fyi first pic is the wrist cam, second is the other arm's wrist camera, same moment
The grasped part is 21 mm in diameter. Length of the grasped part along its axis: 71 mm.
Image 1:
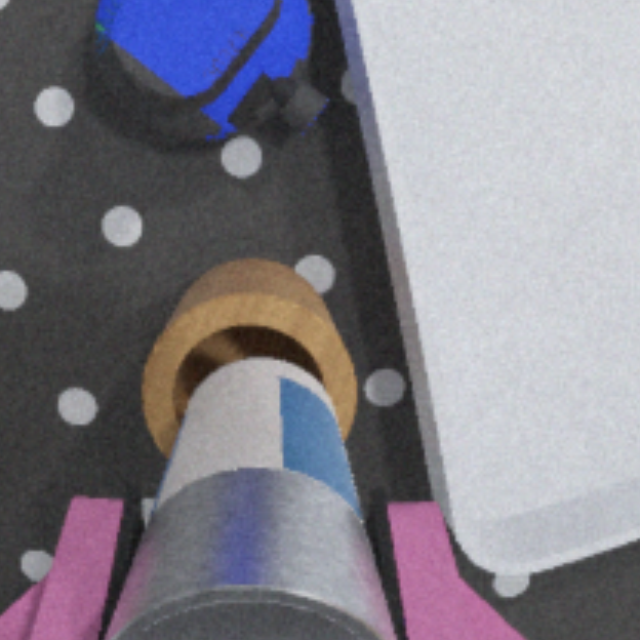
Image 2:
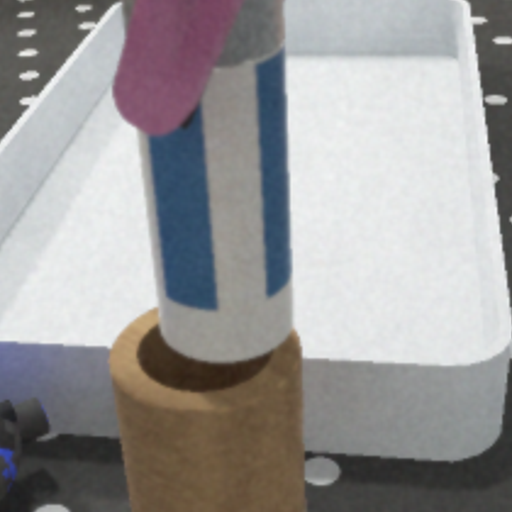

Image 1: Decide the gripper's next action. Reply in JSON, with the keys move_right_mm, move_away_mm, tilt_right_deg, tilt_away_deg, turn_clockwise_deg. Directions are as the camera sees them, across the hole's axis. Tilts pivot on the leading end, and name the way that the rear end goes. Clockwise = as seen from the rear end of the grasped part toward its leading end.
{"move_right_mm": -1.7, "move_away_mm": -3.4, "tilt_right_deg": 1, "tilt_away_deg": 0, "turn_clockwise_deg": 0}
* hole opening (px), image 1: (249, 397)
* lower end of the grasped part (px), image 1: (260, 428)
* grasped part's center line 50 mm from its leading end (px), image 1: (254, 589)
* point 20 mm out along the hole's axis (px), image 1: (247, 438)
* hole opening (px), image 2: (205, 348)
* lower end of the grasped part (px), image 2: (227, 322)
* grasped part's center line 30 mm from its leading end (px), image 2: (213, 150)
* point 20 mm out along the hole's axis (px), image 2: (195, 240)
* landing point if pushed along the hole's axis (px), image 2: (228, 345)
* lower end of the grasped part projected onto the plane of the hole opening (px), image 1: (260, 419)
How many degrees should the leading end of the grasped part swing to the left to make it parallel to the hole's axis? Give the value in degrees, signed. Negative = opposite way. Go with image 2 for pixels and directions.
0
